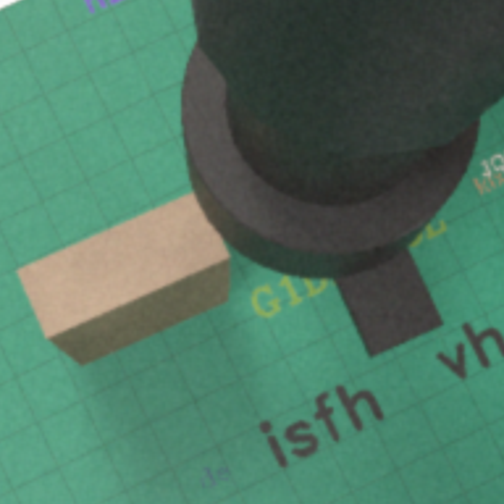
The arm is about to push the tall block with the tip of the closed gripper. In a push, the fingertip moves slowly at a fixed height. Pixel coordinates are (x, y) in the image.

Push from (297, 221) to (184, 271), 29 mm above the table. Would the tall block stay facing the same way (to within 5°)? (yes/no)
yes
